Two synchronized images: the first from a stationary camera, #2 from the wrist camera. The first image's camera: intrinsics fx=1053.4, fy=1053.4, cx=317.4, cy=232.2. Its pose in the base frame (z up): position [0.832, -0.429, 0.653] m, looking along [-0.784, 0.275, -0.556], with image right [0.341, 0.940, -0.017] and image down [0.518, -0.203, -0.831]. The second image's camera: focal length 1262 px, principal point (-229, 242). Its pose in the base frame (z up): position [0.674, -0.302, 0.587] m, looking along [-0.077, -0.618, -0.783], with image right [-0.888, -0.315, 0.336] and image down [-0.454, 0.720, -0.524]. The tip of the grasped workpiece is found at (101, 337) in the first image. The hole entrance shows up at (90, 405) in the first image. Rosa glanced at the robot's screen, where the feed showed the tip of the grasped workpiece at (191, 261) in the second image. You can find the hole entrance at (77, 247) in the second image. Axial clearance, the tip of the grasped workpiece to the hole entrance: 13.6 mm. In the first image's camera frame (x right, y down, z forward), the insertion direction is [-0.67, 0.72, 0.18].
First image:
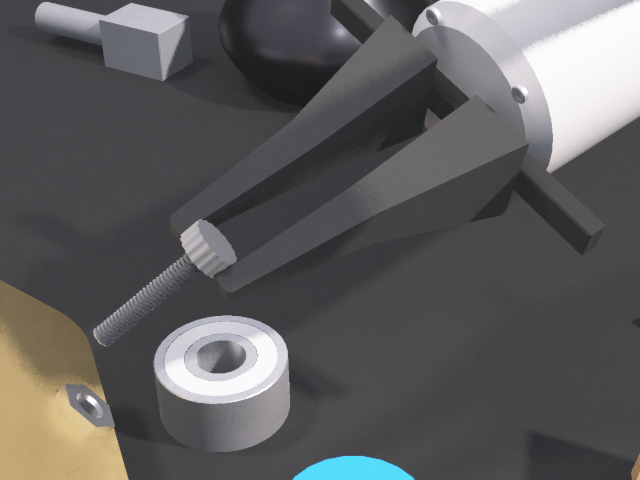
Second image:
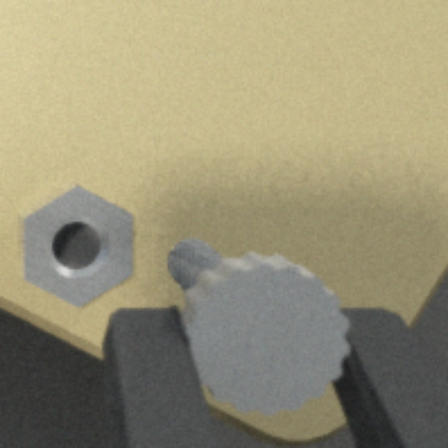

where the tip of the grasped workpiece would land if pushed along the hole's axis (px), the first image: (67, 374)
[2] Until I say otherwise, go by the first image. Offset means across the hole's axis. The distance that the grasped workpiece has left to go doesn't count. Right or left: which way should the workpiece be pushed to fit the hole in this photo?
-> It should be pushed to the right.
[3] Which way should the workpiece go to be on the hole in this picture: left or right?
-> right
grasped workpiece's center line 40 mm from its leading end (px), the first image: (215, 243)
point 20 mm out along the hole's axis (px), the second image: (118, 275)
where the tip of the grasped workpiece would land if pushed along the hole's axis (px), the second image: (157, 243)
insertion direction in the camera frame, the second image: [0.00, -0.17, 0.99]
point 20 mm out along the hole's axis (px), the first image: (140, 350)
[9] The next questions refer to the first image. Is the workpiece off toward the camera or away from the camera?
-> away from the camera
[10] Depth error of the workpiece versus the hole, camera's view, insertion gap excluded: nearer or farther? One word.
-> farther
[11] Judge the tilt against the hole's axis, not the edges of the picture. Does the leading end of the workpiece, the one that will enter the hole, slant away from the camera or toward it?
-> away
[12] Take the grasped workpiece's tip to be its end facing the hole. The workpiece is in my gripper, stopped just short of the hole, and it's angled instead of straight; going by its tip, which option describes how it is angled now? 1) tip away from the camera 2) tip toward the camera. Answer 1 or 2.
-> 1
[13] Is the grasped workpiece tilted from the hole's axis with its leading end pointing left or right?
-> left
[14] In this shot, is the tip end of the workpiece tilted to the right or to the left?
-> It's tilted to the left.
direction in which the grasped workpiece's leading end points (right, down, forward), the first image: [-0.76, 0.61, 0.24]
